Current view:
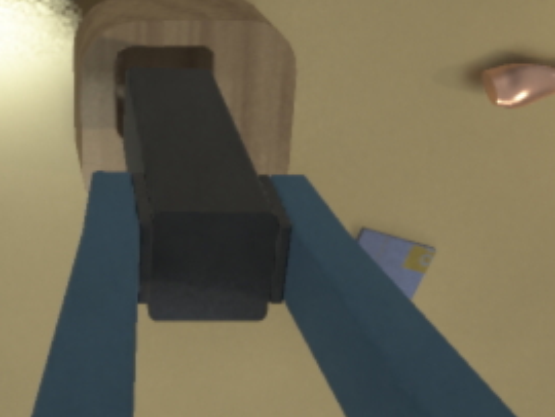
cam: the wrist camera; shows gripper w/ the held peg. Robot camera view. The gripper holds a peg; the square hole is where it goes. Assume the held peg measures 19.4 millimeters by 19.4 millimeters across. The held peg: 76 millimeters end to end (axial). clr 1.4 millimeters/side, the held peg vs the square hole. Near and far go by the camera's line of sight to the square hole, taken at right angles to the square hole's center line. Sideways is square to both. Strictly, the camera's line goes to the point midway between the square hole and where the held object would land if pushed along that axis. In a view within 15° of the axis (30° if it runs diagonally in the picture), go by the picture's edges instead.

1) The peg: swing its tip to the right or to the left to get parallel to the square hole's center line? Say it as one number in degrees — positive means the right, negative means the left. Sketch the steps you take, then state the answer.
Tip at [167, 110]
50 mm back along its center line: [193, 202]
If it were straight, that would be at [210, 200]
The difference has a component of 16.1 px to the left
At about 5.57 px/mm, that's 16.1 / 5.57 = 2.9 mm
Its tail end leans asin(2.9 / 50) = 3° that way, so its tip points to the right
So: -3
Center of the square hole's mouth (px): [164, 94]
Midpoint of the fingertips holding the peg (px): [198, 210]
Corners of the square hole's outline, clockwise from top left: [116, 47], [213, 46], [209, 138], [116, 141]
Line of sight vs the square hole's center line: 20°
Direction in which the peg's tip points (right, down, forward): [-0.11, -0.45, 0.88]
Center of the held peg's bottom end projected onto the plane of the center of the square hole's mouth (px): [161, 98]
